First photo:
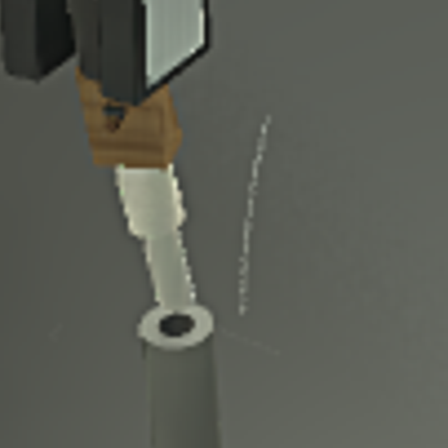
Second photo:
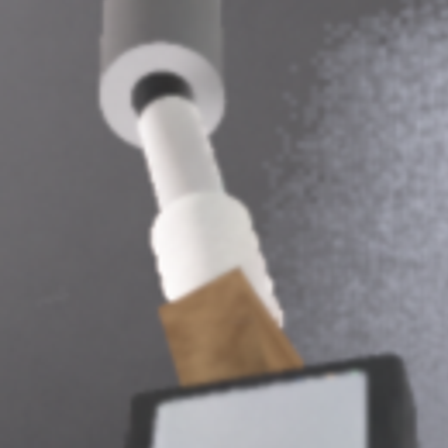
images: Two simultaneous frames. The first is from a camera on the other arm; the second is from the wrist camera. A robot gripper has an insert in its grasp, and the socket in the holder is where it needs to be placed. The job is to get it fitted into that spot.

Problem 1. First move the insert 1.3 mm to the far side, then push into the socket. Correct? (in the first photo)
Not yet. Tilt the insert's back end 7 degrees right and 6 degrees to the far side, pivoting on its tip. Then make that move, and guide it straight in.
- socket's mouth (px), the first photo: (176, 325)
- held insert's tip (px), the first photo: (176, 299)
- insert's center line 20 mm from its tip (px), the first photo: (148, 190)
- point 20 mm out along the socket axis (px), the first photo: (166, 206)
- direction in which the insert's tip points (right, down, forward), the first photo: [0.30, 0.64, 0.71]
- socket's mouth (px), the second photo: (162, 98)
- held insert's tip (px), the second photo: (170, 122)
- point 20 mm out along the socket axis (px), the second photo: (162, 246)
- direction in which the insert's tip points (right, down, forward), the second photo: [-0.24, -0.69, 0.69]
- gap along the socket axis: 5.4 mm
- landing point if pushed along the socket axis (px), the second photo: (169, 85)
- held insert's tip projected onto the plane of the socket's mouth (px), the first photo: (179, 330)
